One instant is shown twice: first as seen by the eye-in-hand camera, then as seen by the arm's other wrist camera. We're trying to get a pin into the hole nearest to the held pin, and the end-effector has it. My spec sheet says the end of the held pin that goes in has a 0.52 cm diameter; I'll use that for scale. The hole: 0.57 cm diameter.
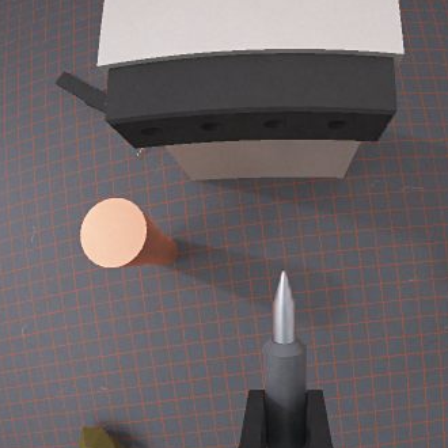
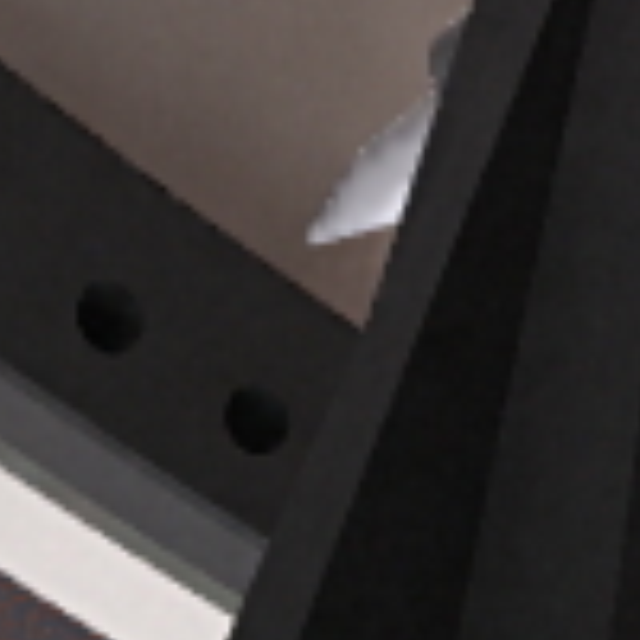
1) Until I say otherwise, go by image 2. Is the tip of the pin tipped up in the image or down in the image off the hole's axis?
Down
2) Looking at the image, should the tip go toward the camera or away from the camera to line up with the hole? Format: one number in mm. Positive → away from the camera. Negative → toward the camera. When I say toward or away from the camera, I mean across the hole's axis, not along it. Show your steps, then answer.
Image 2: tip at (311, 240), hole at (110, 317)
Image 1: tip at (283, 271), hole at (275, 124)
Let g be the gap along the axis, d the offset away from image 2's camera, and s the offset downward in image 2
s ≈ -0.4 mm
In image 2 it looks 13.6 mm out along the axis: 0.44 g + 0.9 d = 13.6
In image 1 it looks 31.4 mm out along the axis: 0.94 g + 0.28 d - 0.21 s = 31.4
Solving: g = 33.7 mm, d = -1.4 mm
Final answer: +1.4
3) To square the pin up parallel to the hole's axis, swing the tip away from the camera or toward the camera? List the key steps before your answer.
If it were straight, the pin would be seen about 32° from end-on
It's seen about 49° from end-on
Its rear end leans 49 - 32 = 17° away from the camera, so its tip points toward the camera
Final answer: Away
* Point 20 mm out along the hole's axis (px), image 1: (276, 209)
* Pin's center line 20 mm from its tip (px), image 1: (285, 354)
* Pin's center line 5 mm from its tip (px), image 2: (359, 203)
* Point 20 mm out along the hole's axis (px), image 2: (232, 274)
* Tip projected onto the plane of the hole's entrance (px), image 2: (89, 318)
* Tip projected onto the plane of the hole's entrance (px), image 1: (282, 122)
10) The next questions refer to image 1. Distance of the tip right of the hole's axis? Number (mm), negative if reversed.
+1.3
